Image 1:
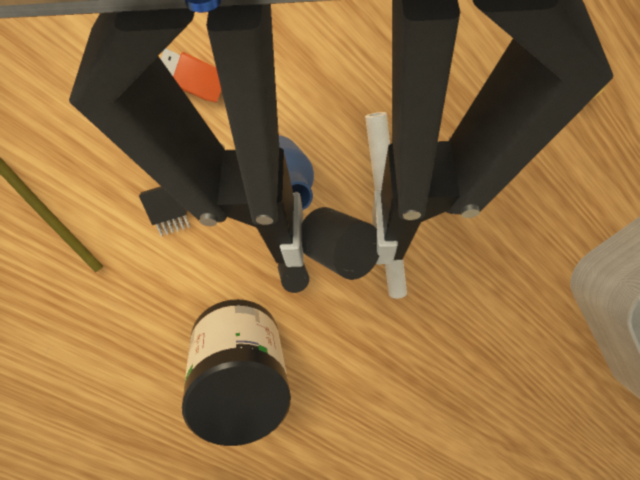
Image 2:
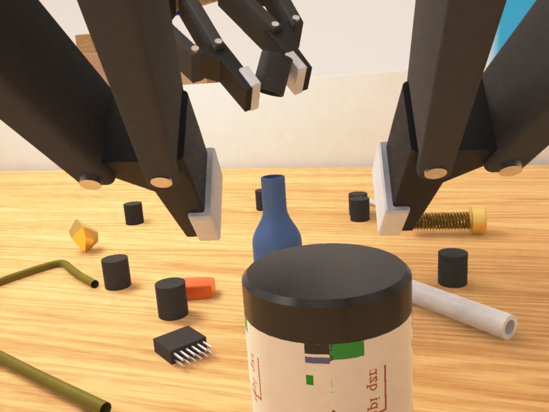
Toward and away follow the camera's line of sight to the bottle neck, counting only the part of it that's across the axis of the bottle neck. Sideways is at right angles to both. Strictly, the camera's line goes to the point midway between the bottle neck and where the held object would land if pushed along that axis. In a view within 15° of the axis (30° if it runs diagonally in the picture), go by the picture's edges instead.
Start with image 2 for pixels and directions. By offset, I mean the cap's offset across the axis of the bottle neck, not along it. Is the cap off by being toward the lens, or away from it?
Away from the lens, 1.2 mm.
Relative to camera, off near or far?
Far
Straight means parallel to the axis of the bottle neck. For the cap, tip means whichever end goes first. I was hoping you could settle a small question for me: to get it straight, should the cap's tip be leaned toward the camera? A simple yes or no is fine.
No
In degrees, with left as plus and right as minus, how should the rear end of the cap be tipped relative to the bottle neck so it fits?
+19°
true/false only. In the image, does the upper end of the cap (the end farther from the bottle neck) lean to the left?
false
